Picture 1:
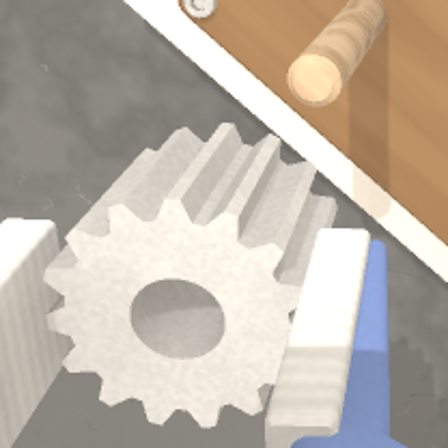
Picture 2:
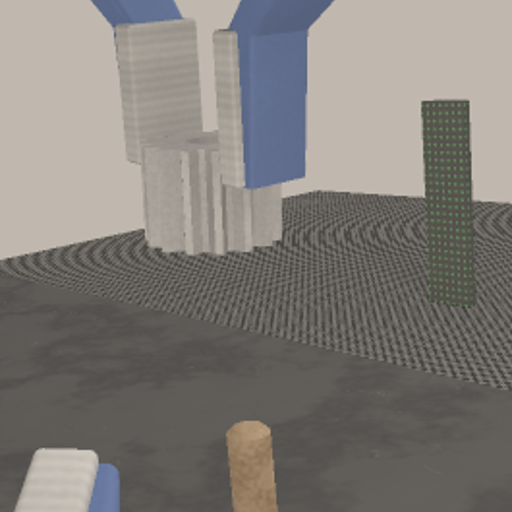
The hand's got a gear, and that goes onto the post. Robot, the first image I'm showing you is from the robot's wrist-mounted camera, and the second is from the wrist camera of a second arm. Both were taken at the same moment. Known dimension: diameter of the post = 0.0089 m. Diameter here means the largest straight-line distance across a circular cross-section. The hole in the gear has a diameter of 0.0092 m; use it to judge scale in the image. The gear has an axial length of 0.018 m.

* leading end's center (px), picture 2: [214, 237]
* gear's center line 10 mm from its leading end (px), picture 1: [203, 272]
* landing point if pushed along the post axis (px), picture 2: [232, 432]

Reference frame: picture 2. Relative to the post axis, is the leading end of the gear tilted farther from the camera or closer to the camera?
farther

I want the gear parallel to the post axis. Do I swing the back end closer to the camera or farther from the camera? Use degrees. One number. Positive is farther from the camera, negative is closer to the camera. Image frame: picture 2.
4
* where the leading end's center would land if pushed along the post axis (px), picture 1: [314, 107]
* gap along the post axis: 39 mm

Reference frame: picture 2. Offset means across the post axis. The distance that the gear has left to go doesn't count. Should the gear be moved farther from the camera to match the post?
Yes
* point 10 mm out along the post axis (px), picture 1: [295, 105]
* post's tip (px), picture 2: [247, 426]
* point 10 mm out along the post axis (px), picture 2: [243, 378]
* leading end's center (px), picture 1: [229, 225]
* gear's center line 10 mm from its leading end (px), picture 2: [212, 185]
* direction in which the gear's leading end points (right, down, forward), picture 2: [0.03, 0.96, 0.29]
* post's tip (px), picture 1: [312, 83]

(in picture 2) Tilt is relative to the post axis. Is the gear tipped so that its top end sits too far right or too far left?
right

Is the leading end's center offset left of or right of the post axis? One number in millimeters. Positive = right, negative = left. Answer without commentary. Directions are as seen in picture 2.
-3

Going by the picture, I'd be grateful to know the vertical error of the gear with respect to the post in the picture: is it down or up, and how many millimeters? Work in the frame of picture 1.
Down, 4 mm

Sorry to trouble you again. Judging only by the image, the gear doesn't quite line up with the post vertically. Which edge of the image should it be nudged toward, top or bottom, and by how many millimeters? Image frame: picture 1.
Top, 4 mm
